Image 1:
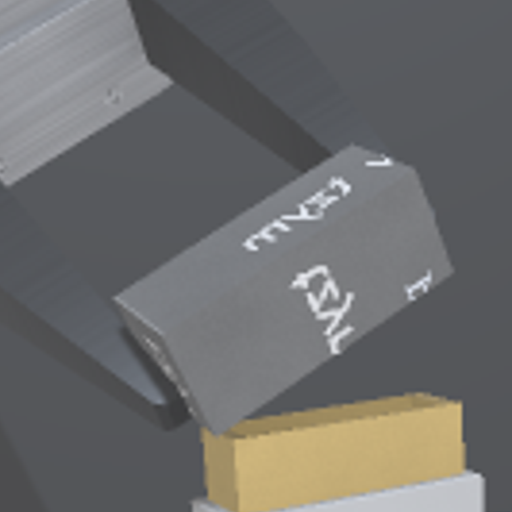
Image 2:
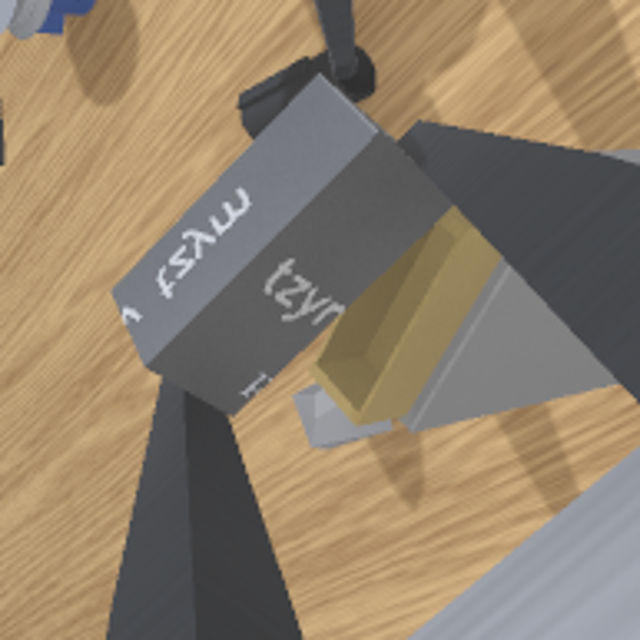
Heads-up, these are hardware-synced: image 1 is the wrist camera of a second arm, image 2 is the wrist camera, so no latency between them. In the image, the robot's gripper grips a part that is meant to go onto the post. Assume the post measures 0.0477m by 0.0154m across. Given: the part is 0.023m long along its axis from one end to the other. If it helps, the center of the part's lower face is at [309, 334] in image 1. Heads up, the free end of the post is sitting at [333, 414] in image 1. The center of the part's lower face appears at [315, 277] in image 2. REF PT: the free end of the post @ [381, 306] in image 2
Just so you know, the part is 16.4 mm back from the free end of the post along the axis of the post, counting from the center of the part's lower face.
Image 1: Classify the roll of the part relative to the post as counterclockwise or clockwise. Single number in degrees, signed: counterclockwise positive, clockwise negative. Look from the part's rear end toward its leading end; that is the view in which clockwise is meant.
0
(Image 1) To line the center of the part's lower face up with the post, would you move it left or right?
Right
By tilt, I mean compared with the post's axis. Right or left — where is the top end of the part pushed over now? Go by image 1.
It is pushed over to the left.
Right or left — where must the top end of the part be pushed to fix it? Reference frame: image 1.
It must be pushed to the right.
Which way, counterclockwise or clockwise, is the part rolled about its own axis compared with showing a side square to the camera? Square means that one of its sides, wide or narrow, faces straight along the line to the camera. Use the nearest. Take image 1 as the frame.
Counterclockwise
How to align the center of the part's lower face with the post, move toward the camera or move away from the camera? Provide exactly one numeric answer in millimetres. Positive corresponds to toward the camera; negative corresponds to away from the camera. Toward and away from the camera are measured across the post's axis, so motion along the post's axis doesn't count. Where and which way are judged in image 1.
-5.9
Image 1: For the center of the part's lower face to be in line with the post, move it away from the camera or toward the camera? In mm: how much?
Away, 5.9 mm
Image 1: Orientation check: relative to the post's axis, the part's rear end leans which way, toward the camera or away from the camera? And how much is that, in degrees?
Toward, 26°
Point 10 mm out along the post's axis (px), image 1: [329, 362]
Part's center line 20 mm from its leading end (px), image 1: [269, 246]
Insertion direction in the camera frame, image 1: [0.06, 0.98, 0.19]
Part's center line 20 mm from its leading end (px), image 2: [244, 226]
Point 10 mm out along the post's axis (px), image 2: [342, 312]
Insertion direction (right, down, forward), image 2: [0.85, -0.04, 0.52]
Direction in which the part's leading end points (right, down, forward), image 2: [0.72, 0.48, 0.51]
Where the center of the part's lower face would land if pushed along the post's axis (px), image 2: [380, 269]
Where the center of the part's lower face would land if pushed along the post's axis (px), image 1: [315, 422]
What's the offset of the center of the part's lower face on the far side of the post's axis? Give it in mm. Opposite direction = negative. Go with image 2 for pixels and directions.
-1.3
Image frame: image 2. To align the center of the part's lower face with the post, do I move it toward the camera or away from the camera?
Away
